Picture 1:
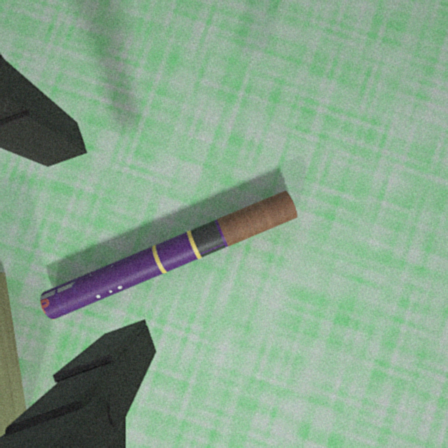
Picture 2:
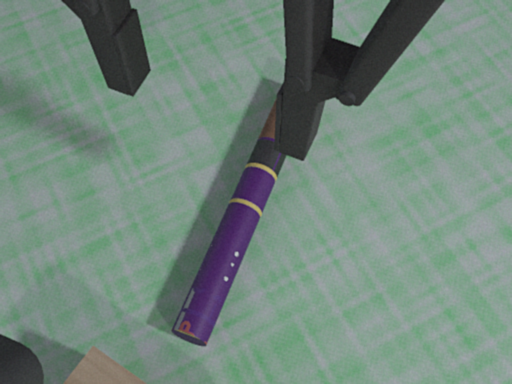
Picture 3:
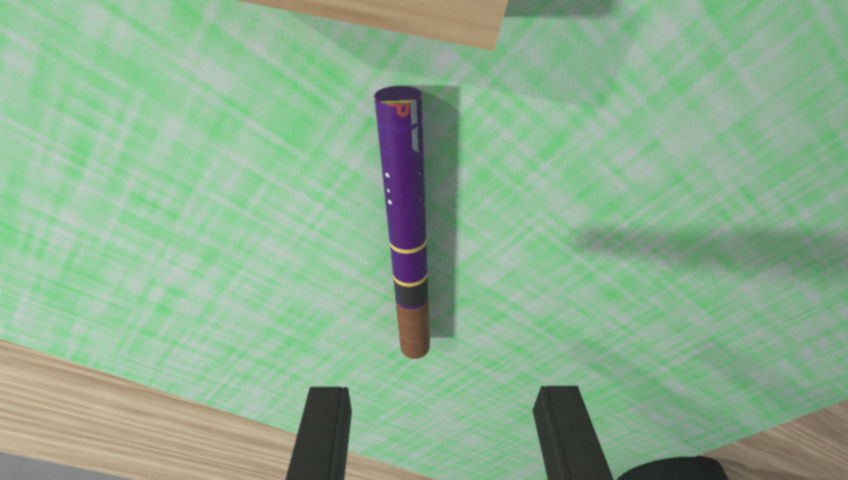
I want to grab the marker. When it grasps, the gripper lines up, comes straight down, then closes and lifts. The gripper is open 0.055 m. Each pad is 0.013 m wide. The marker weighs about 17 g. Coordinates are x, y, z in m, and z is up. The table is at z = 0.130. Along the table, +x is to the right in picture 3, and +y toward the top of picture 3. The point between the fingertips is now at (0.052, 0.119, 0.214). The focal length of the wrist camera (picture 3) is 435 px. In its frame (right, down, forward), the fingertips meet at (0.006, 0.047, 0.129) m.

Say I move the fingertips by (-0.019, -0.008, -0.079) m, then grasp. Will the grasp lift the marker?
Yes
